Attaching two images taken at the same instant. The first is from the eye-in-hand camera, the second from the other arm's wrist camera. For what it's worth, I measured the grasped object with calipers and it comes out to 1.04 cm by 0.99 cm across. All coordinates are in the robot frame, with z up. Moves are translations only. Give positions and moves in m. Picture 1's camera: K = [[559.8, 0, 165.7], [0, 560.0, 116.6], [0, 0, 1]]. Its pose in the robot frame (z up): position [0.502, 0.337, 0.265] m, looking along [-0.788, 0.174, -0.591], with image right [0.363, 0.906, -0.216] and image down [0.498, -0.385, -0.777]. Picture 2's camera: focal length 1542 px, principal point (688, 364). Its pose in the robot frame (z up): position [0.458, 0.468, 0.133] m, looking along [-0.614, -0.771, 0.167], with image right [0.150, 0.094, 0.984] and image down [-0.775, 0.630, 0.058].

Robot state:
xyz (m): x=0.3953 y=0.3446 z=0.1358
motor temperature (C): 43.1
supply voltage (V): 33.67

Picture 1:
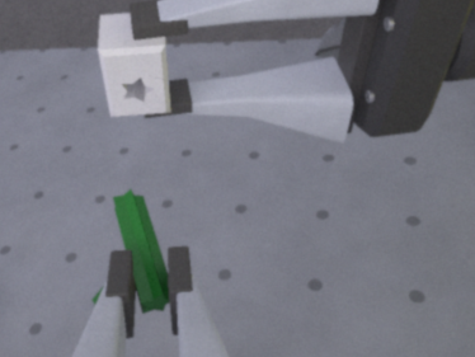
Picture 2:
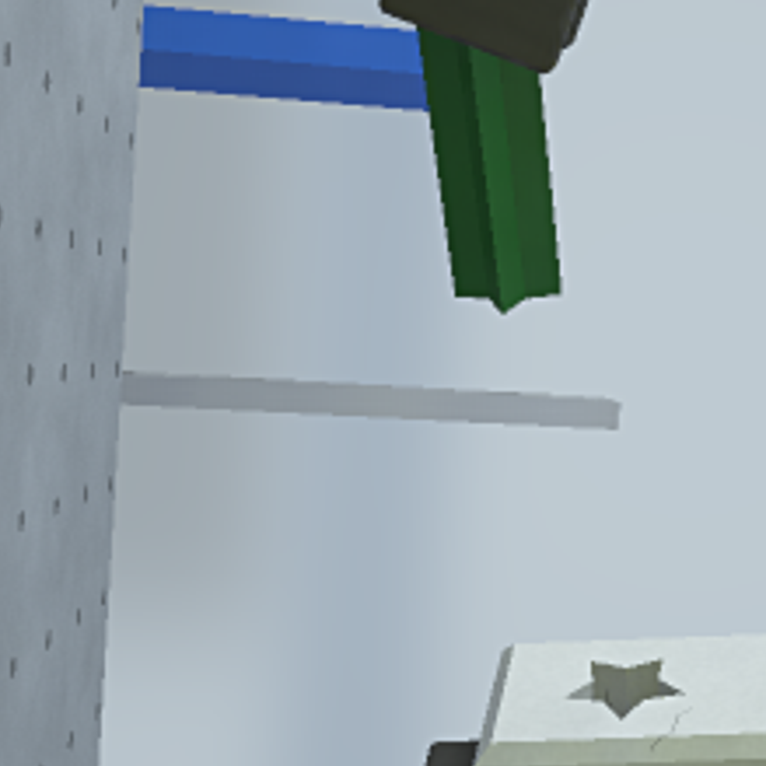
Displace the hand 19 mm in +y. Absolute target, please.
x=0.3953 y=0.3636 z=0.1358
